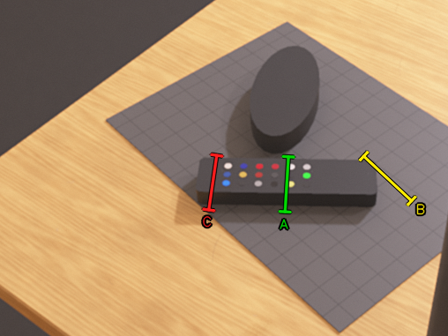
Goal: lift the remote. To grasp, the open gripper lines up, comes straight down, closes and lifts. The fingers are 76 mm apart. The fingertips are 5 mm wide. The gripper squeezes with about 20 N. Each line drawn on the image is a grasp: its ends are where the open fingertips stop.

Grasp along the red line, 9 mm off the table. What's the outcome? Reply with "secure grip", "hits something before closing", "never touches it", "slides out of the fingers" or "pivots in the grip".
secure grip
